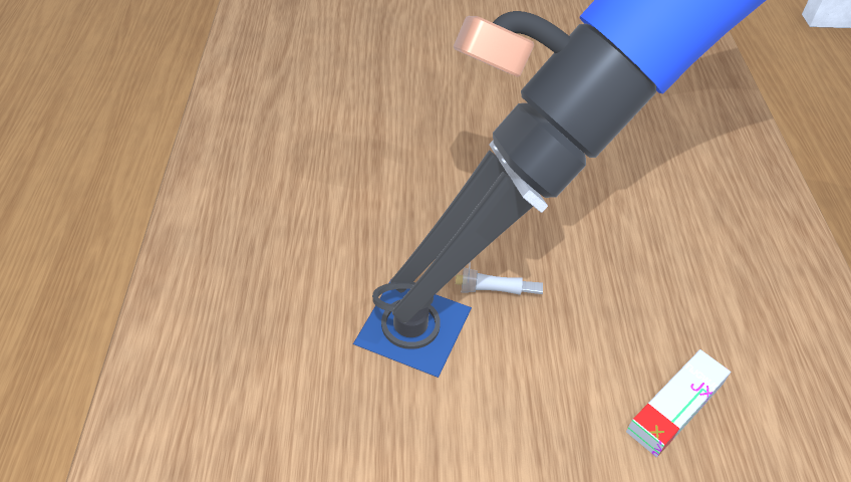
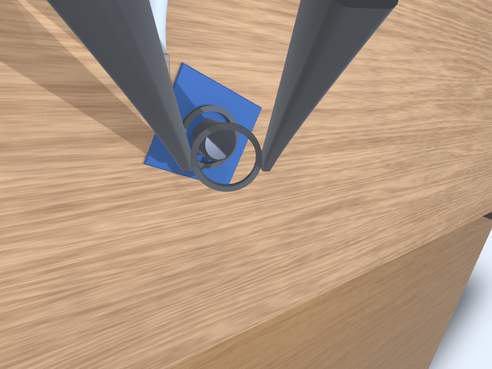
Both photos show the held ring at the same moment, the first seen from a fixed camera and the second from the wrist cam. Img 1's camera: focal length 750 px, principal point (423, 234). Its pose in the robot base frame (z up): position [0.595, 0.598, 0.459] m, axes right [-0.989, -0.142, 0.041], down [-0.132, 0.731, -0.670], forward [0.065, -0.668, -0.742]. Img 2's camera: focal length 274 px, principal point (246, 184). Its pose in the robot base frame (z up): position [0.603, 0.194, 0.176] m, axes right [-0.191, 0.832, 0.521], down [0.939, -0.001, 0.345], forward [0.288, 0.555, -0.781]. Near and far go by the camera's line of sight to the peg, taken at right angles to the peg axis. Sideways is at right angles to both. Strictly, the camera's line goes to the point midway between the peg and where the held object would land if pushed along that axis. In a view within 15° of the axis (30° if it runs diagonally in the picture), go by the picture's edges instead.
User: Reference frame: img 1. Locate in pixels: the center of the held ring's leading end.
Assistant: (403, 299)
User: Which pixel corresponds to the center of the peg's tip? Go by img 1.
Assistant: (411, 309)
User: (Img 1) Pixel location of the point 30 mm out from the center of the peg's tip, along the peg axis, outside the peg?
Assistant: (412, 283)
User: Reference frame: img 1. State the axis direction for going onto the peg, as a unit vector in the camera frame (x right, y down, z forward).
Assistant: [-0.04, 0.67, 0.74]
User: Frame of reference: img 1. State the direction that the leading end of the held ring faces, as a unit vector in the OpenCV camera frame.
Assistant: [0.00, 0.94, 0.35]
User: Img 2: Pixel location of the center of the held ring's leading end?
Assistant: (226, 157)
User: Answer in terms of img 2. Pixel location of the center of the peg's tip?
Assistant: (220, 143)
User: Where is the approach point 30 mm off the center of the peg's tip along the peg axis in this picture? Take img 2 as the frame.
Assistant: (244, 155)
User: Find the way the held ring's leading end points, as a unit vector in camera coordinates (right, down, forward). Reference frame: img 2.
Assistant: [-0.07, -0.41, 0.91]
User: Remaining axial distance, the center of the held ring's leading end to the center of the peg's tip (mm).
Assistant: 10.8 mm
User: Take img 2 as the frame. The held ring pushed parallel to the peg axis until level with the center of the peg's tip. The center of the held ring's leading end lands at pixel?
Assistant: (218, 152)
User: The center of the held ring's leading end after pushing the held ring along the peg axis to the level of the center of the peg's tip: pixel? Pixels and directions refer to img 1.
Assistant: (402, 308)
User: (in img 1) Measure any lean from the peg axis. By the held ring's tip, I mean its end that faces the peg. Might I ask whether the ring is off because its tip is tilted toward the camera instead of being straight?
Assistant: Yes
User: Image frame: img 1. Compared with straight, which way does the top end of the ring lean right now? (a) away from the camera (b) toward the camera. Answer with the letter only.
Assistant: a
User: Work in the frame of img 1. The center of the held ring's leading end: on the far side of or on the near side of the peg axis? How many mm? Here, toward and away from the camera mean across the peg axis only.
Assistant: Far side, 0.9 mm
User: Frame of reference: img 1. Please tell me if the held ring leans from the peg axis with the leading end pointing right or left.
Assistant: Right
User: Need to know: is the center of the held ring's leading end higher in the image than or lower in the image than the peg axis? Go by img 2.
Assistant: Lower
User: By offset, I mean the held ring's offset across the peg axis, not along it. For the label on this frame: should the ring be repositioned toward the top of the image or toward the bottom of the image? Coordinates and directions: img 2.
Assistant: Top
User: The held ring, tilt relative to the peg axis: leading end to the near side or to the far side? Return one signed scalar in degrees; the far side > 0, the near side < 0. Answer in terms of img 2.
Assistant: 23.4
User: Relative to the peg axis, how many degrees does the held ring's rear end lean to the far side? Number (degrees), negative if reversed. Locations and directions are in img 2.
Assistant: -23.4
